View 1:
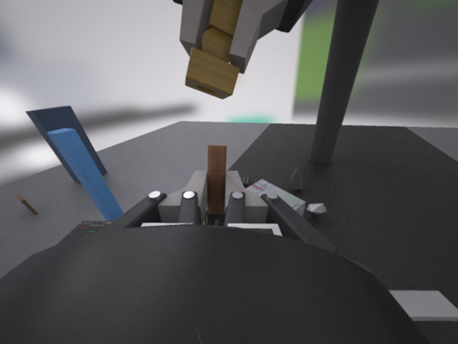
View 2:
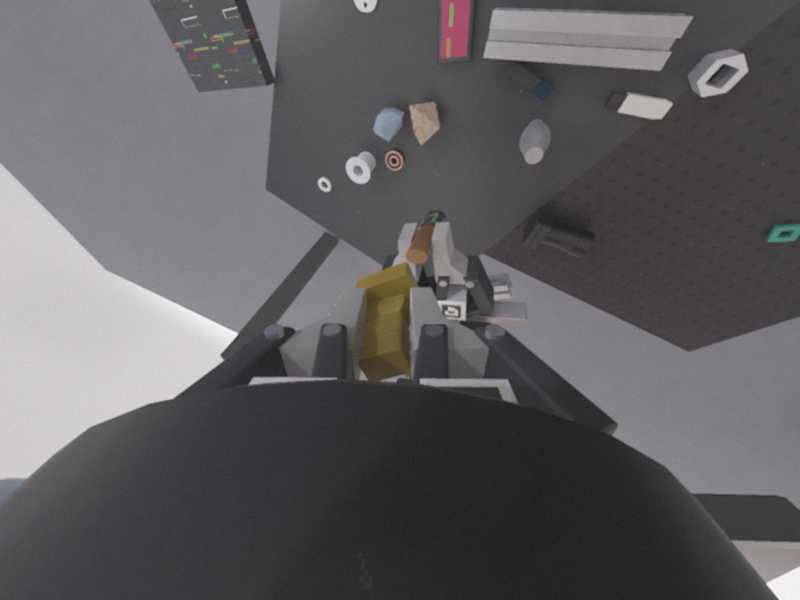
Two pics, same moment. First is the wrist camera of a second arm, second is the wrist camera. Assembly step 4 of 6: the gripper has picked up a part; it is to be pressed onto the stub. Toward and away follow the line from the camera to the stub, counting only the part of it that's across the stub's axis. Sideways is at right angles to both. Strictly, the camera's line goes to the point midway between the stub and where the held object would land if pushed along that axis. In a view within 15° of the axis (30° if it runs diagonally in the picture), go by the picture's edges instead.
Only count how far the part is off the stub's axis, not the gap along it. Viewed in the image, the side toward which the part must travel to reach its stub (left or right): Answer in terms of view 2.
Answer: Right
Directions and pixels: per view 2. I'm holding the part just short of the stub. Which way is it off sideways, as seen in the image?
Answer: Left.
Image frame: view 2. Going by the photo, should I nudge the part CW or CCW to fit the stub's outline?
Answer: Nudge it 21° CW.
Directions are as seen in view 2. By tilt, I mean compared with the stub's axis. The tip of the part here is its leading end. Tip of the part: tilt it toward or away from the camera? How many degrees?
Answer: Toward, 7°
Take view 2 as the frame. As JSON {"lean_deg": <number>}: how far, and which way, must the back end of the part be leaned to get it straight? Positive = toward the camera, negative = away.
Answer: {"lean_deg": -7}
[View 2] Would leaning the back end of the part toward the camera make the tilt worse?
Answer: Yes
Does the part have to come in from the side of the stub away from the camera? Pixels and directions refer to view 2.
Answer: Yes
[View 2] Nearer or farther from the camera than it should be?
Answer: farther
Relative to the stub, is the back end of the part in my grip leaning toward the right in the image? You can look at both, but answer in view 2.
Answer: Yes
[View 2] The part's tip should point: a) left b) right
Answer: b
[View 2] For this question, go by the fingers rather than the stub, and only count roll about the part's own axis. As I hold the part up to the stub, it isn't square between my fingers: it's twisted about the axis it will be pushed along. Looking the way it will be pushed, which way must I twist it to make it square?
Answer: Clockwise
